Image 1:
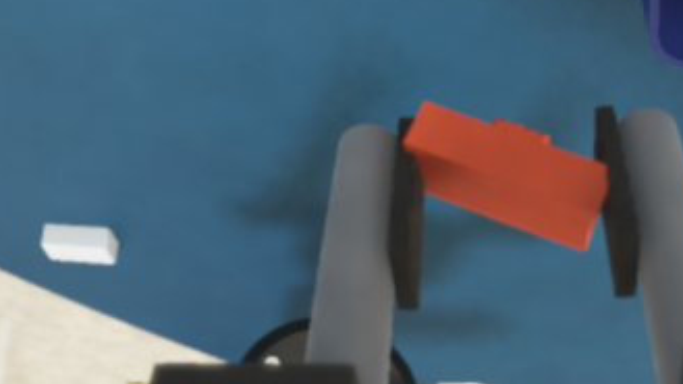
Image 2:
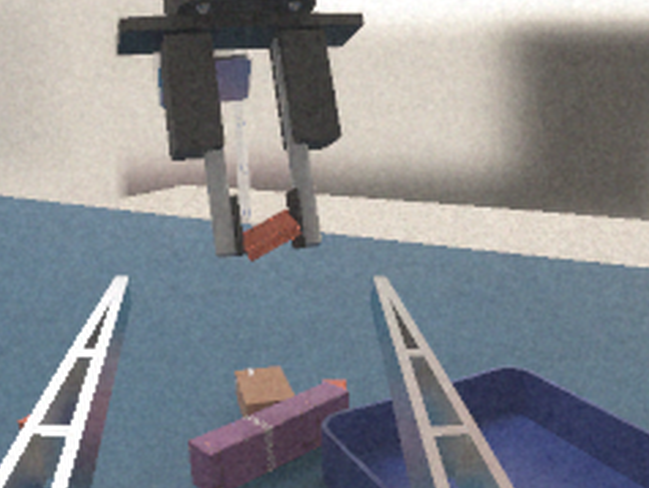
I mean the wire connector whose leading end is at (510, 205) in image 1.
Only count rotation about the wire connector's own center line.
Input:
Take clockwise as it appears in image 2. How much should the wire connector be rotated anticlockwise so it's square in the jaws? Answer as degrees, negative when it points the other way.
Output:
-25
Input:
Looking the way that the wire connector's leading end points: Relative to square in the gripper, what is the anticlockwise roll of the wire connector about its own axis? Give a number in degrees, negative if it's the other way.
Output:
-25
